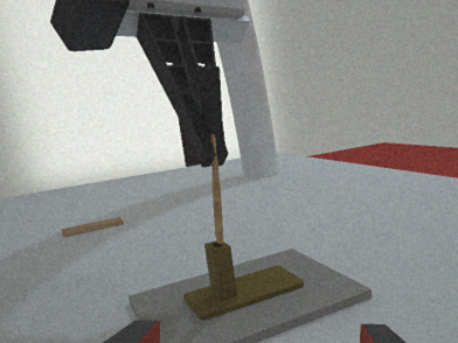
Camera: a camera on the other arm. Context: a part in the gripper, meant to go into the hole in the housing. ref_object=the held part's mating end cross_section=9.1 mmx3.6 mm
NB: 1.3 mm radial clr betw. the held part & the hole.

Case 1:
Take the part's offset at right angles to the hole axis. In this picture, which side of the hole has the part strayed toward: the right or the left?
It has strayed toward the right.

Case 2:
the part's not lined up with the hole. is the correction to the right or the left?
to the left

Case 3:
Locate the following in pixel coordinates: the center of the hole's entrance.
(217, 244)

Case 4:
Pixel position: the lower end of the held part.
(219, 242)

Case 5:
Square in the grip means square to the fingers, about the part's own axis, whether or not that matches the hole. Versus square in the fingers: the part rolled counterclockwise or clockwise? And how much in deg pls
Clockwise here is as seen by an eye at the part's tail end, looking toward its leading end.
Can't tell exactly from this view: somewhere between 29.0° clockwise and 12.0° counterclockwise. I'd look again from closer, or from another side.

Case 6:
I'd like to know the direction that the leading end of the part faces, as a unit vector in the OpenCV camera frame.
[0.02, 0.96, 0.28]

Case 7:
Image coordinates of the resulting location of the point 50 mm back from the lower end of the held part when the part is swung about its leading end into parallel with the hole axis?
(209, 172)

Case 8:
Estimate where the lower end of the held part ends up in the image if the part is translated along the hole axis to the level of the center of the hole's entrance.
(220, 245)

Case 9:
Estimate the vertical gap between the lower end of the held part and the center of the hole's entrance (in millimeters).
2 mm

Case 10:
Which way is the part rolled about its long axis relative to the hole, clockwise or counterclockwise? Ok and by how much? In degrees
Hard to tell from this view: somewhere between 22.0° clockwise and 19.0° counterclockwise. I'd look again from closer, or from another side.

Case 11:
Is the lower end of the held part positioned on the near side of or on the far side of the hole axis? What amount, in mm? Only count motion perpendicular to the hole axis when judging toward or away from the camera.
Unclear from this view: somewhere between 5 mm to the near side and 6 mm to the far side. I'd look again from closer, or from another side.

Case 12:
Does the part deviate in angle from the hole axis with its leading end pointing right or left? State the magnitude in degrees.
left, 4.1°

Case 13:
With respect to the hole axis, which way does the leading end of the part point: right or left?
left

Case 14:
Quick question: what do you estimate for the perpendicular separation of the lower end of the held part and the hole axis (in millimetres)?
2 mm
